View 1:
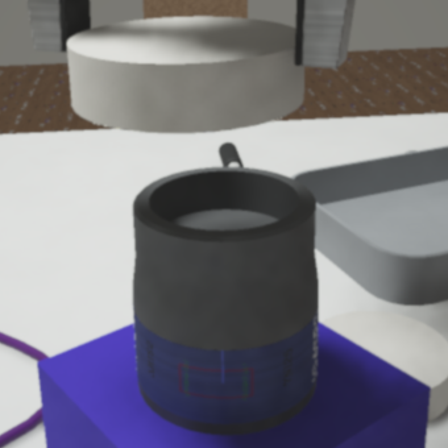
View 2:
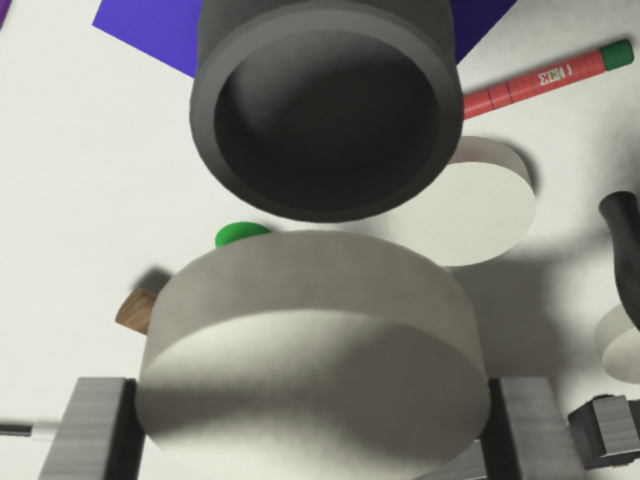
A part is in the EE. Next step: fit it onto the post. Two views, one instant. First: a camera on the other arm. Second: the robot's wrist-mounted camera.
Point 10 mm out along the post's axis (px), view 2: [326, 164]
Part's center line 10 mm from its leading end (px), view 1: [186, 59]
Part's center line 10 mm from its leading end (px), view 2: [312, 388]
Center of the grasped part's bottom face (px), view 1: [188, 98]
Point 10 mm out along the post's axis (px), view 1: [223, 165]
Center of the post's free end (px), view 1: [223, 197]
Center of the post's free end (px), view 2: [326, 130]
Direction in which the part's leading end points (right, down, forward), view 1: [0.02, 0.94, 0.33]
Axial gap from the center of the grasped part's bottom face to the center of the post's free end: 35.7 mm
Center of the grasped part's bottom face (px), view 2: [313, 340]
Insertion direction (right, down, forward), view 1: [0.02, 0.94, 0.33]
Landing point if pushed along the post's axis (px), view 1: [192, 225]
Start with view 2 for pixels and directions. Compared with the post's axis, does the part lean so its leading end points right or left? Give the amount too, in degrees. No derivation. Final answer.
0°
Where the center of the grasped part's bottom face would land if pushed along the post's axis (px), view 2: [313, 205]
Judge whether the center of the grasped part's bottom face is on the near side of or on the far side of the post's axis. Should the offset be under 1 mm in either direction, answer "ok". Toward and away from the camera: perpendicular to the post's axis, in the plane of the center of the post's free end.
Far side
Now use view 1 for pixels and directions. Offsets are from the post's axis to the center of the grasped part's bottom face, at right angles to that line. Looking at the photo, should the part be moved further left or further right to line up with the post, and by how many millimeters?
Further right, 9.1 mm
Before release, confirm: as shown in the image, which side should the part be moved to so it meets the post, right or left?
Right
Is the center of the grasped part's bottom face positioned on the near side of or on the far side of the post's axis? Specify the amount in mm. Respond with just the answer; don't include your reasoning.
18.3 mm to the near side
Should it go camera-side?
No.
